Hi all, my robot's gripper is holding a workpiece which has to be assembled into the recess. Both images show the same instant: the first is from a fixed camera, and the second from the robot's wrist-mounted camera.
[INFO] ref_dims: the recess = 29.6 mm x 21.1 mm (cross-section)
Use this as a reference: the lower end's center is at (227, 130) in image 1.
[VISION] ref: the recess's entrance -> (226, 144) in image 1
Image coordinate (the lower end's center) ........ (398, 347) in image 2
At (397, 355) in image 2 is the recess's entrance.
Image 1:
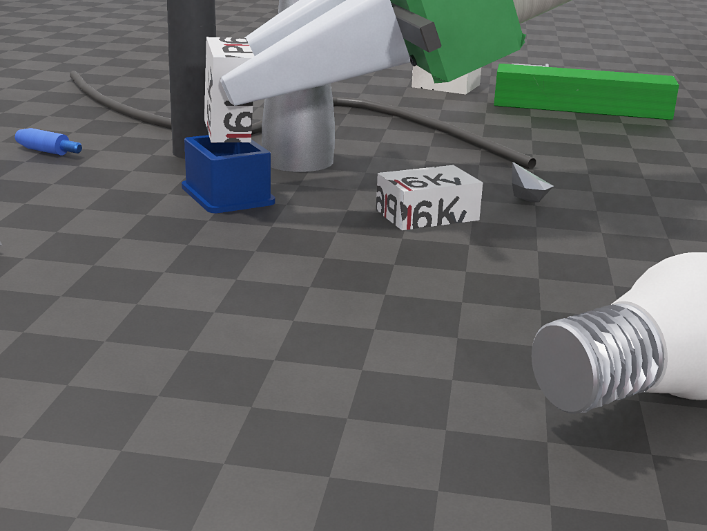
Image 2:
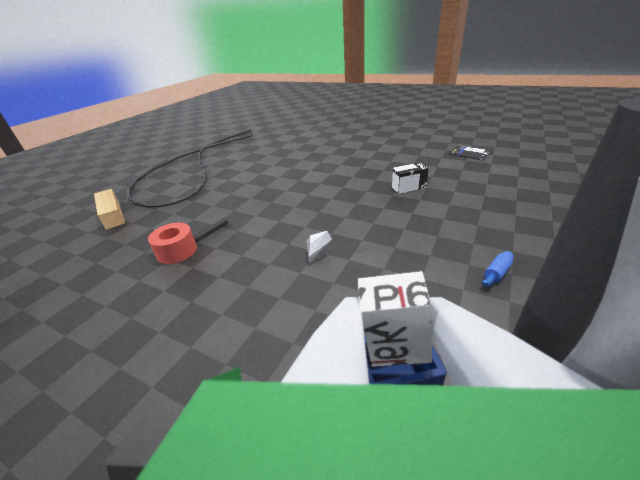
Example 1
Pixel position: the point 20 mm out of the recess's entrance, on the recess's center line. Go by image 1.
(225, 100)

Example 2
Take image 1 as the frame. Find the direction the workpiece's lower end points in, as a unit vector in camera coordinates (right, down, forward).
[-0.10, 0.85, 0.51]

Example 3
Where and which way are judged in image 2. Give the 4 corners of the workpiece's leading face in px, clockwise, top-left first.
(369, 333), (424, 329), (432, 362), (371, 366)

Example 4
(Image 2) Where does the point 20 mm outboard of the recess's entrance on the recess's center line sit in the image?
(400, 327)

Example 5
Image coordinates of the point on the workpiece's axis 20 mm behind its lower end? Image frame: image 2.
(395, 319)

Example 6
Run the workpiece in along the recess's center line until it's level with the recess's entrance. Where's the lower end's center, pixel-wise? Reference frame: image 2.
(397, 355)

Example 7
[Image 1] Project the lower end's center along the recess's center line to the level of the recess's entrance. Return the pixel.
(227, 144)

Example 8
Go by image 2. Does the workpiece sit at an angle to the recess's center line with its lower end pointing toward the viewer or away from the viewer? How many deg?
4 degrees away

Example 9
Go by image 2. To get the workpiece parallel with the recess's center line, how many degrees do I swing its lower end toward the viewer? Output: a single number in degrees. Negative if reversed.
4

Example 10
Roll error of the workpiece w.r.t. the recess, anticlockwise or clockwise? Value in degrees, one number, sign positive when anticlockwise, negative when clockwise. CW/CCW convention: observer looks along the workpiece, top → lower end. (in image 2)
-14

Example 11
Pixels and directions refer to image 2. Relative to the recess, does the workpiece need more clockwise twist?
No.

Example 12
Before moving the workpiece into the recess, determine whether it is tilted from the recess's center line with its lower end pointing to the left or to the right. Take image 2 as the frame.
right

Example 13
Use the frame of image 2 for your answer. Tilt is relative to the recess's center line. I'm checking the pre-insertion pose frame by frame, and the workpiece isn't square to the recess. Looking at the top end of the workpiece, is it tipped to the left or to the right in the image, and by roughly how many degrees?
To the left, about 7°
